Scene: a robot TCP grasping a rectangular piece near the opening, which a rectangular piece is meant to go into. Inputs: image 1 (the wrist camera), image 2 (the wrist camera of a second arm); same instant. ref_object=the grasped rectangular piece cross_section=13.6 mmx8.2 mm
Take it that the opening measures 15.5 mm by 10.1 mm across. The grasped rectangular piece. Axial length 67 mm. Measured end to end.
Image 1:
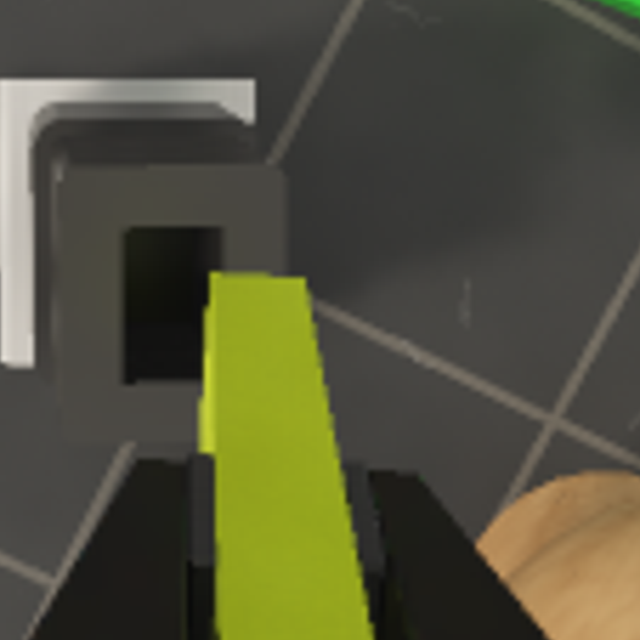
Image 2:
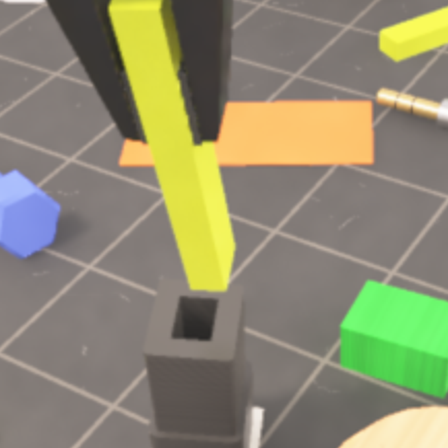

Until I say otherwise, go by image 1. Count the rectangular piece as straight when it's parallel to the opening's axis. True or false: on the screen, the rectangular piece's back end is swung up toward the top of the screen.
False
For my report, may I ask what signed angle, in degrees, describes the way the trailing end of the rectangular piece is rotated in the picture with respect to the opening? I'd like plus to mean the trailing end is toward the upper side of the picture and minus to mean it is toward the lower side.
-8°
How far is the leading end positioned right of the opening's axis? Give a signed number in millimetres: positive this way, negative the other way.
5.4
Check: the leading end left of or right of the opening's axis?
right
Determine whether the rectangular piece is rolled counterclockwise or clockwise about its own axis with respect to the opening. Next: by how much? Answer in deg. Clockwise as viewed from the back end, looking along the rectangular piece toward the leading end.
clockwise, 3°
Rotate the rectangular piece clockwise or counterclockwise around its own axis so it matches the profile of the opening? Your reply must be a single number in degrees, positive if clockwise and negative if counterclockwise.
-3
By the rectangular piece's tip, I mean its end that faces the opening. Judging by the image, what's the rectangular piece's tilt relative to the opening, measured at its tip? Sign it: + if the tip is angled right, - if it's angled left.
7°
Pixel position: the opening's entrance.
(172, 305)
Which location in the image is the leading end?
(252, 348)
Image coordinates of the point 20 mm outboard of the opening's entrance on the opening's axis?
(194, 350)
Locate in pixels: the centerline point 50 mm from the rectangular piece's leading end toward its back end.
(277, 627)
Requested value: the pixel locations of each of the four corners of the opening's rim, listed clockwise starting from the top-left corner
(120, 228), (224, 226), (223, 381), (121, 384)
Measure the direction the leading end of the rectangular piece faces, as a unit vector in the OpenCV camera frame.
[-0.12, -0.28, 0.95]
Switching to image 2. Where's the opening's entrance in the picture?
(195, 318)
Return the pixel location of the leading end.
(213, 268)
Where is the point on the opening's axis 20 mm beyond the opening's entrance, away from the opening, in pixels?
(189, 254)
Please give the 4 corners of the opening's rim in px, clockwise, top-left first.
(179, 295), (218, 298), (211, 341), (170, 338)
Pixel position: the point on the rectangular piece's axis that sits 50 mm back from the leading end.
(165, 76)
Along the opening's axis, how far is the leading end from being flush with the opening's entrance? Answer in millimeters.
17.2 mm
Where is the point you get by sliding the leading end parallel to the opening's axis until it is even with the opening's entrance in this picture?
(216, 321)
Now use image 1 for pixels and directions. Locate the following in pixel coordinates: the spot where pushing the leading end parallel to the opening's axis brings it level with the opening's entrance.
(227, 310)
